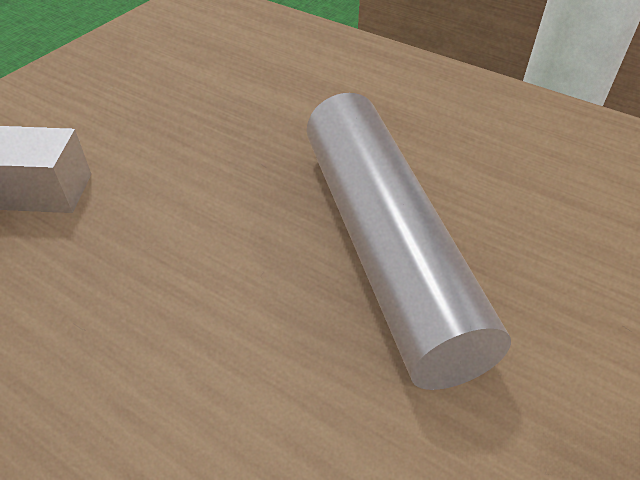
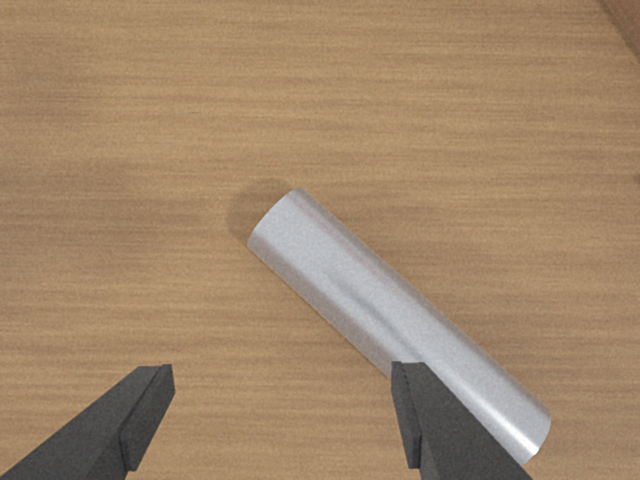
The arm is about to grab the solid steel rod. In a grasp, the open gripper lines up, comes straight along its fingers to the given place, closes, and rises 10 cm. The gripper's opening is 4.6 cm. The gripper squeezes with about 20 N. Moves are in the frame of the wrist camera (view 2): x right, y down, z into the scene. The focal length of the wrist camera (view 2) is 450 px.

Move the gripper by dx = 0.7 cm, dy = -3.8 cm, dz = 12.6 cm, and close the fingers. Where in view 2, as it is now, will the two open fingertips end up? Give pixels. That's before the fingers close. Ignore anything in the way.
(272, 222) and (365, 220)

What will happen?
A finger hits the solid steel rod on the way in.

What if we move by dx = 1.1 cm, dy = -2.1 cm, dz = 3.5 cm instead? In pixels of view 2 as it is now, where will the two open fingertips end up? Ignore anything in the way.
(250, 269) and (408, 266)

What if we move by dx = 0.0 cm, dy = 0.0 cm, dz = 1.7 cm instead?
(195, 357) and (380, 355)

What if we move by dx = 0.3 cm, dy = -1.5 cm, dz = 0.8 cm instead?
(197, 301) and (397, 298)

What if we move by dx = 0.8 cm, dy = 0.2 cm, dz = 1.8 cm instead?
(230, 362) and (411, 359)

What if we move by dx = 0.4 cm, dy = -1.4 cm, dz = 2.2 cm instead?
(218, 297) and (394, 294)

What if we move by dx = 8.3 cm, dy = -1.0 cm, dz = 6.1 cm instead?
(469, 294) and (602, 292)

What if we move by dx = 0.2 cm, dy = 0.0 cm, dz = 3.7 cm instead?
(222, 339) and (377, 337)
